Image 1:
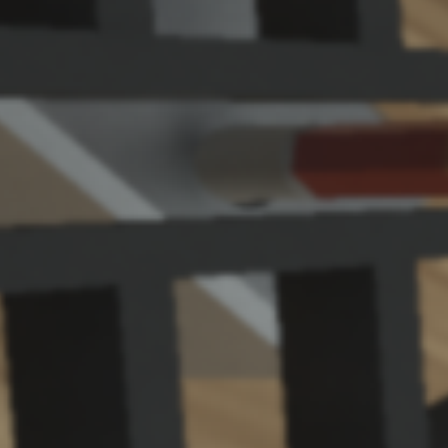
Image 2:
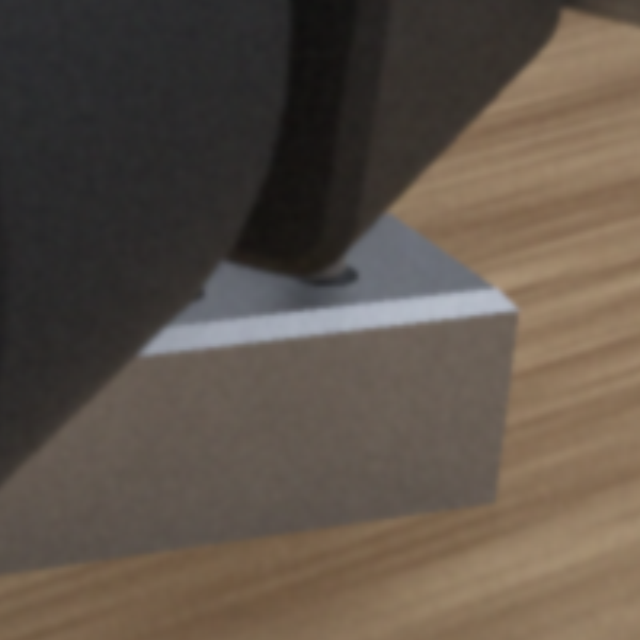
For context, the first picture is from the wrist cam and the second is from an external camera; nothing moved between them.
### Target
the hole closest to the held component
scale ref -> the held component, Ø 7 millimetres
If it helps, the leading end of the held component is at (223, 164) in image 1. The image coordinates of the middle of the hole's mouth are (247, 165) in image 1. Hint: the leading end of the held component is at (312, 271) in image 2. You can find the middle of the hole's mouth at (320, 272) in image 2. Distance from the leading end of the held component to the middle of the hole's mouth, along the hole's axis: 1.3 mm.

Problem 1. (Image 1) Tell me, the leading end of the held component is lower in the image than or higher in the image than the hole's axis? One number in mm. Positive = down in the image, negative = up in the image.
-0.3
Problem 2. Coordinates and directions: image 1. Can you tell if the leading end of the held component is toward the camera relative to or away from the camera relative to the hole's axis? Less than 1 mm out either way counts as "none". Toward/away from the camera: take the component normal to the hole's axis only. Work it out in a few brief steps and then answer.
Image 1: leading end at (223, 164), hole at (247, 165)
Image 2: leading end at (312, 271), hole at (320, 272)
Let g be the gap along the axis, d the offset away from image 1's camera, and s the offset downward in image 1
s ≈ -0.3 mm
In image 1 it looks -2.1 mm out along the axis: 0.57 g + 0.82 d = -2.1
In image 2 it looks 0.0 mm out along the axis: 0.93 g + 0.36 d - 0.07 s = 0.0
Solving: g = 1.3 mm, d = -3.5 mm
Answer: toward
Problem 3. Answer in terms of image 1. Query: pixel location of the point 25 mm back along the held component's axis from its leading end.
(401, 159)
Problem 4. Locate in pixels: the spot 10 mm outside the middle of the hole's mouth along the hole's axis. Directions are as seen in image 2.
(329, 189)
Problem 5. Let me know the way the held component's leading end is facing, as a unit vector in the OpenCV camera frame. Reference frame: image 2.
[-0.12, 0.94, 0.32]
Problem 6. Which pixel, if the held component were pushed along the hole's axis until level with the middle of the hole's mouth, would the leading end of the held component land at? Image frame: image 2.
(310, 282)
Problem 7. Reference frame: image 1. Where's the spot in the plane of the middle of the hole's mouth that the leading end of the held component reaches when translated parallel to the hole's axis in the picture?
(214, 165)
